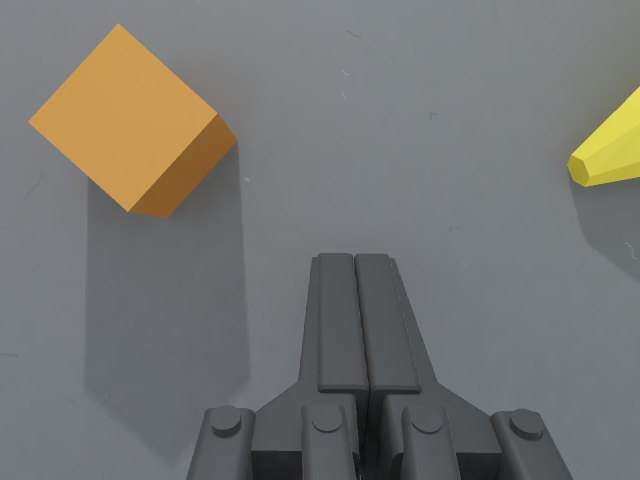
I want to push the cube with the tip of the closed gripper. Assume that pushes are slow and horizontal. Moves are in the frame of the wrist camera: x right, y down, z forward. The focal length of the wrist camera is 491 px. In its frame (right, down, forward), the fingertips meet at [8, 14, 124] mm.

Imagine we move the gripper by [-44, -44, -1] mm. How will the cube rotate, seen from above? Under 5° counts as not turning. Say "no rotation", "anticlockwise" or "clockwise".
anticlockwise
